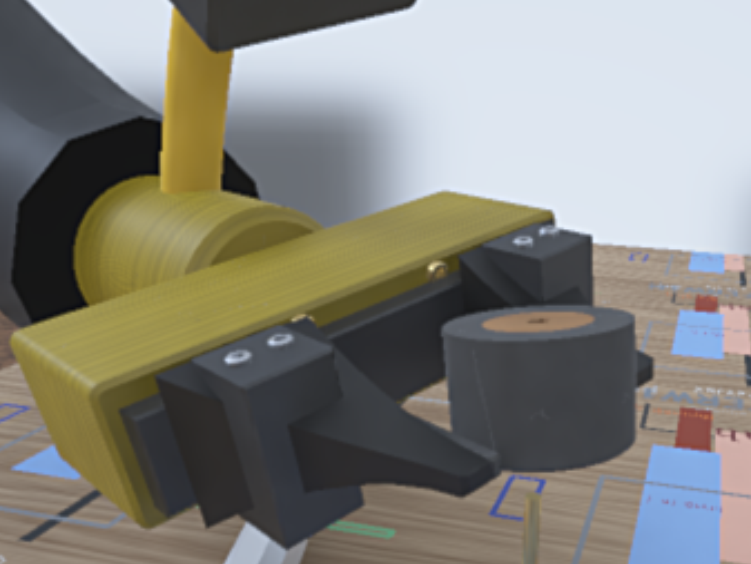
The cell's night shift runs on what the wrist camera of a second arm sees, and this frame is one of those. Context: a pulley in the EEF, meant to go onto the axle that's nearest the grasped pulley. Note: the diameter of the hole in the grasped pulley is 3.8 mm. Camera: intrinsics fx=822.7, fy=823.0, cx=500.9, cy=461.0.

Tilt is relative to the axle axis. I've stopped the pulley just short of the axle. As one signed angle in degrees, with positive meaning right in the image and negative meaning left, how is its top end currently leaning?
-6°

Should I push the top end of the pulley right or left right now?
Right

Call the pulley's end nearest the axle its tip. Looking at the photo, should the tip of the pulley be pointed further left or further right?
It should be pointed further left.

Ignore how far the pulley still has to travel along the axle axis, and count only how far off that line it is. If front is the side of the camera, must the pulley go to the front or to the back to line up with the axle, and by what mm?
To the back, 5.5 mm.

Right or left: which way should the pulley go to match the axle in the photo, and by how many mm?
Left, 1.3 mm

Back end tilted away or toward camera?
away

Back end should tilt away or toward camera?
toward

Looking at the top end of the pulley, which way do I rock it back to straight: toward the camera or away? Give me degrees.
Toward the camera, 6°
